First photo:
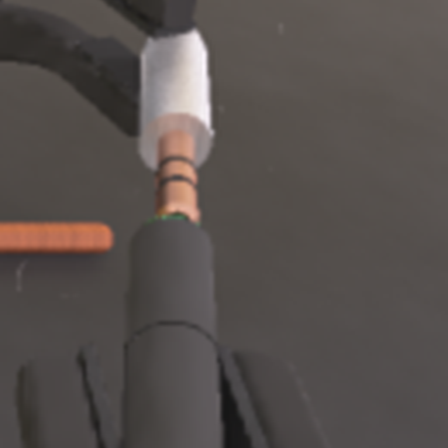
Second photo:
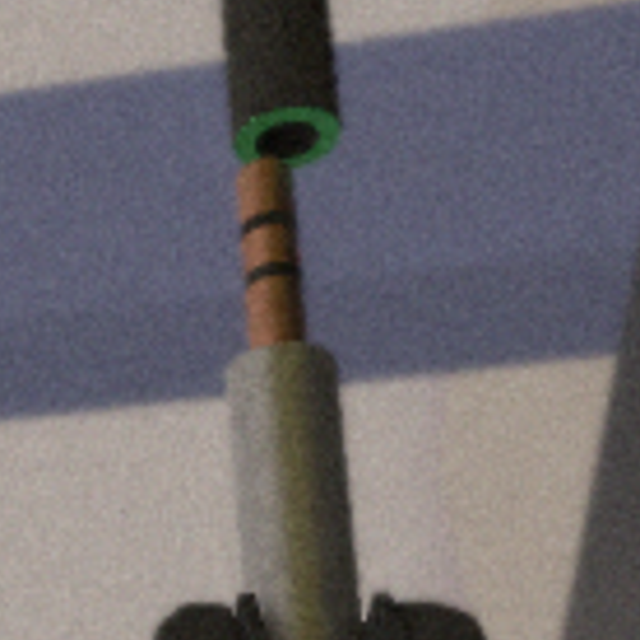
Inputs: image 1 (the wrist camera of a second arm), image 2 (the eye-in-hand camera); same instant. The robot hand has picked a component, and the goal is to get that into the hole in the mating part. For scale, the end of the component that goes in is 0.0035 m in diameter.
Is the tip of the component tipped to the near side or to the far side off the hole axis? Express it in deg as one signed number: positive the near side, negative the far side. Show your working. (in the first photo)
Tip at [176, 223]
30 mm back along its center line: [173, 69]
If it were straight, that would be at [173, 69]
The difference has a component of 0.0 px to the far side
At about 8.88 px/mm, that's 0.0 / 8.88 = 0.0 mm
Its back end leans asin(0.0 / 30) = 0° that way
So: 0
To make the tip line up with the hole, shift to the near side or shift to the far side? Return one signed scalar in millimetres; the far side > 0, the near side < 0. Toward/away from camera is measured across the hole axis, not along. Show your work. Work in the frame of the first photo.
The first photo: tip at [176, 223], hole at [169, 248]
The second photo: tip at [263, 167], hole at [286, 140]
Let g be the gap along the axis, d the offset away from the first photo's camera, and s the offset to the right in the first photo
s ≈ 0.6 mm
In the first photo it looks 2.1 mm out along the axis: 0.55 g - 0.83 d = 2.1
In the second photo it looks 1.4 mm out along the axis: 0.83 g + 0.26 d + 0.49 s = 1.4
Solving: g = 1.8 mm, d = -1.4 mm
So: 1.4
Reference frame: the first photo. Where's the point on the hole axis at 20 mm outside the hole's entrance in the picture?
[168, 136]
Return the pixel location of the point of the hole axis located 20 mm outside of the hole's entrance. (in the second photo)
[313, 429]
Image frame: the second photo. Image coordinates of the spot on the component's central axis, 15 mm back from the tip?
[282, 383]
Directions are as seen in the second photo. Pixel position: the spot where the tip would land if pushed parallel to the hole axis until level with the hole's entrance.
[261, 143]
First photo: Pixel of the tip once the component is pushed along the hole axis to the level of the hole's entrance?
[176, 234]
